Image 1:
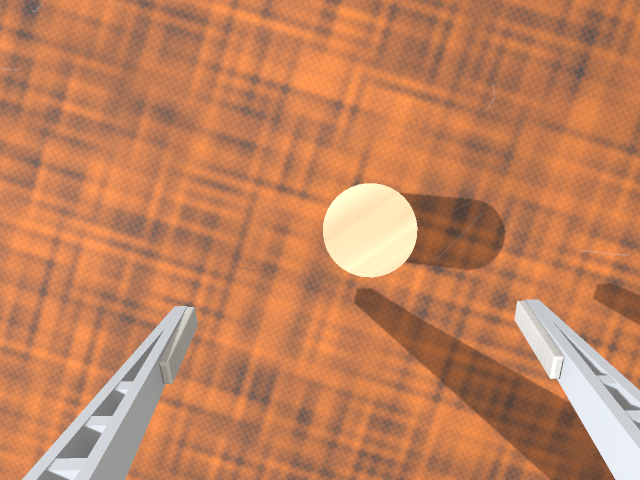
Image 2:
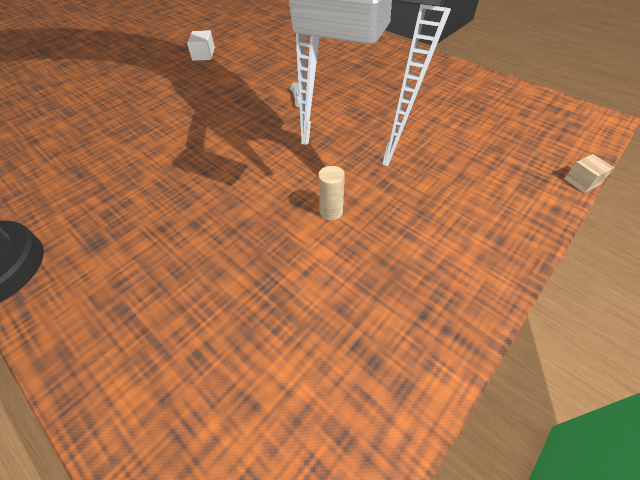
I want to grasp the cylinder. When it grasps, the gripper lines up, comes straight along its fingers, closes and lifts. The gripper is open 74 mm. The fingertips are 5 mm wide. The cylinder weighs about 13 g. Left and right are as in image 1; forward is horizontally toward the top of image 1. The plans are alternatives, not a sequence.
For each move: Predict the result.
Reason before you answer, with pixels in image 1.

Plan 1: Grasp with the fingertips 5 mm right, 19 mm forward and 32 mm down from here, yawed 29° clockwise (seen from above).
Open fingertips: [258, 166] and [480, 283]
Their height above the table: 30 mm
Way in: clear.
The fingers overlap it by 23 mm from their tips.
Width at the pads: 23 mm
Once gripped, the pads press on it head-on.
Weight: about 13 g
Center of mass: [364, 226]
The pads can hold that.
Answer: It's held firmly, and lifts cleanly.

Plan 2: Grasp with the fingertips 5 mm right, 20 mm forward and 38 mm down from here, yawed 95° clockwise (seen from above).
Open fingertips: [357, 338] and [375, 97]
Their height above the table: 24 mm
Way in: clear.
The fingers overlap it by 29 mm from their tips.
Width at the pads: 23 mm
Once gripped, the pads press on it head-on.
Weight: about 13 g
Center of mass: [364, 226]
The pads can hold that.
Answer: It's held firmly, and lifts cleanly.

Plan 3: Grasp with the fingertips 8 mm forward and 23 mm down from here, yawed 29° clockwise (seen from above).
Open fingertips: [234, 202] and [468, 326]
Their height above the table: 39 mm
Way in: clear.
The fingers overlap it by 10 mm from their tips.
They only catch its edge, so the first finger pushes it aside.
Answer: A finger catches its edge, and pushes it aside.

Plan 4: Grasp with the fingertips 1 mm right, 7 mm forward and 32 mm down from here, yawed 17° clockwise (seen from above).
Open fingertips: [233, 232] and [473, 299]
Their height above the table: 30 mm
Way in: clear.
The fingers overlap it by 7 mm from their tips.
They meet a corner or a slope.
That's too steep for friction to hold.
Answer: It slips out as the fingers close.

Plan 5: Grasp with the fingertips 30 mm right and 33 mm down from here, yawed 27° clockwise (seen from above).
Open fingertips: [340, 235] and [564, 343]
Their height above the table: 29 mm
Way in: a finger hits the cylinder at [332, 257].
Answer: A finger hits the cylinder on the way in.

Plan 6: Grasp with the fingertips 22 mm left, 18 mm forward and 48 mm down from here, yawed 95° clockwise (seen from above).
Open fingertips: [276, 336] and [290, 113]
Their height above the table: 14 mm
Way in: clear.
Between the pads: nothing. They close 12 mm to the side of it.
Answer: The fingers miss it, and close on air.

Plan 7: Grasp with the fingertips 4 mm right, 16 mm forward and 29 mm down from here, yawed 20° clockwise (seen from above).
Open fingertips: [243, 194] and [484, 277]
Their height above the table: 32 mm
Way in: clear.
The fingers overlap it by 20 mm from their tips.
Width at the pads: 23 mm
Once gripped, the pads press on it head-on.
Weight: about 13 g
Center of mass: [364, 226]
The pads can hold that.
Answer: It's held firmly, and lifts cleanly.

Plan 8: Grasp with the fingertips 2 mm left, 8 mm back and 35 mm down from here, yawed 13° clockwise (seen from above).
Open fingertips: [225, 287] and [461, 338]
Their height above the table: 26 mm
Way in: clear.
Between the pads: nothing. They close 14 mm to the side of it.
Answer: The fingers miss it, and close on air.
